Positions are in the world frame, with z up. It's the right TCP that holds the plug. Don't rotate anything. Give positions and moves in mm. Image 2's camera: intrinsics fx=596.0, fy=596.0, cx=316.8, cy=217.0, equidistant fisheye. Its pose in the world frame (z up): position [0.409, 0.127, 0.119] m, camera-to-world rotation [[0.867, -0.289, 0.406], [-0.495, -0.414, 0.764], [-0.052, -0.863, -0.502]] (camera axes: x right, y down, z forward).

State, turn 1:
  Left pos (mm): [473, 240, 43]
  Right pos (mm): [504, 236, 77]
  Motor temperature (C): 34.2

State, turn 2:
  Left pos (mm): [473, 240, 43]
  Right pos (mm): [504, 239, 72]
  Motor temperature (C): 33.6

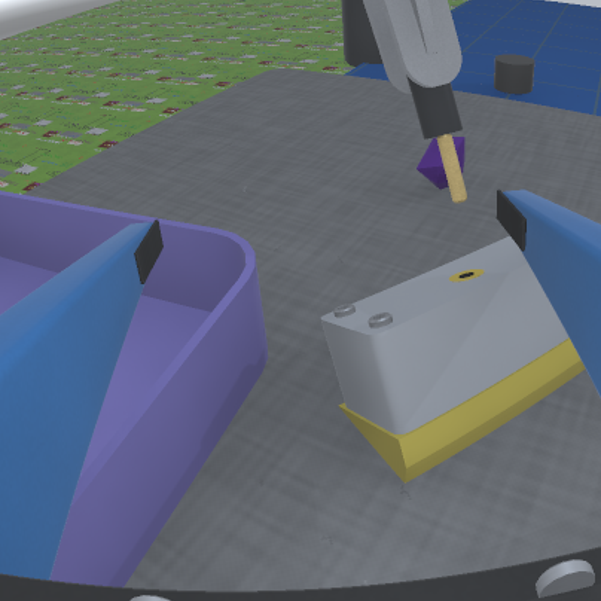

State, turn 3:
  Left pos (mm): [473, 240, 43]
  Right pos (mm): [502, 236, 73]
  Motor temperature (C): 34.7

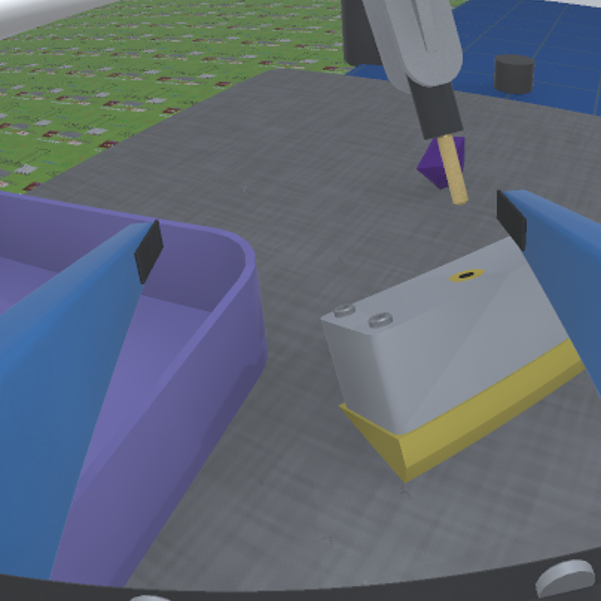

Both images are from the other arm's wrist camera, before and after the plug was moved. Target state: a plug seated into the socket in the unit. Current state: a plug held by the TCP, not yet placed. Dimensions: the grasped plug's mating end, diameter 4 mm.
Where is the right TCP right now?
[502, 236, 73]
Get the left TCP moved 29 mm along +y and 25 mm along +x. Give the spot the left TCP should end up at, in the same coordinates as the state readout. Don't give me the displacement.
[498, 269, 43]
